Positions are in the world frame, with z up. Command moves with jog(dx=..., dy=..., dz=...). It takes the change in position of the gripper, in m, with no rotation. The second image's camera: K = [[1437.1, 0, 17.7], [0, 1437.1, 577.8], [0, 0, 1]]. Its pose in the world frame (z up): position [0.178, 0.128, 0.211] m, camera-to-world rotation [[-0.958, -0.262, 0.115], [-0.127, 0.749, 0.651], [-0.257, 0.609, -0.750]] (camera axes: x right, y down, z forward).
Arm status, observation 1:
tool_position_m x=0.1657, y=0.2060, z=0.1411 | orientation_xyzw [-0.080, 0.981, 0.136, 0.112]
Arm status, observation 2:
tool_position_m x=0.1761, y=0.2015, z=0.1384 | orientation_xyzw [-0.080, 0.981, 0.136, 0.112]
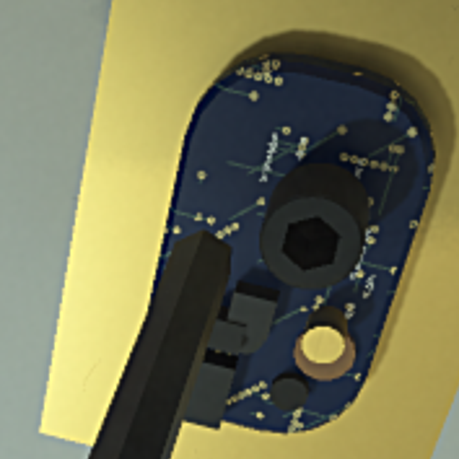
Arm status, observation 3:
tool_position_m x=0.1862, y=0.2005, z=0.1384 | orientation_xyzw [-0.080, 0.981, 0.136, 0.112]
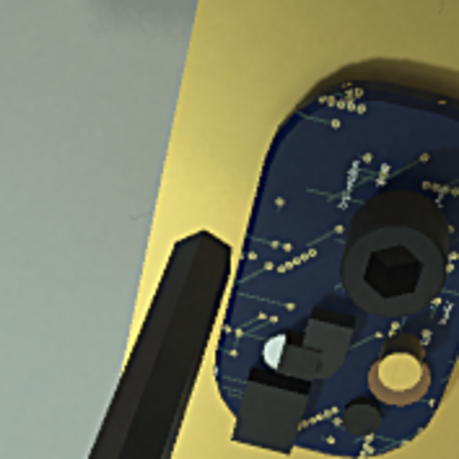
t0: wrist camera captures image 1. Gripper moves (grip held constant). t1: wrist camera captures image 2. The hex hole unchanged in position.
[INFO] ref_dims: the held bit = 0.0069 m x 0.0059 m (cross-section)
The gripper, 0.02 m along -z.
jog(dx=0.0000, dy=0.0000, dz=-0.0200)
